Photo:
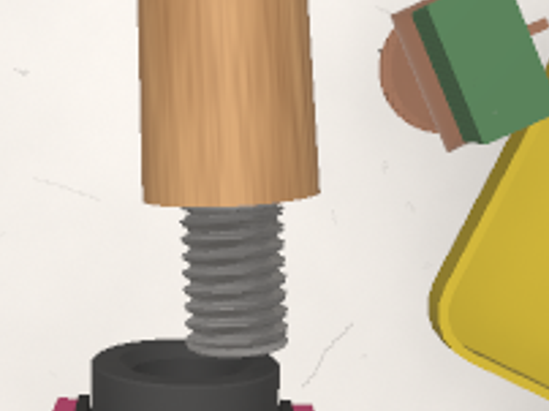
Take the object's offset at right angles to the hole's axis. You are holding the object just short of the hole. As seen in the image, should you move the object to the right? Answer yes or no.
No

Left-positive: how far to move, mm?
7.8 mm

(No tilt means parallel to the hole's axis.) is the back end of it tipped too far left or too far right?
left
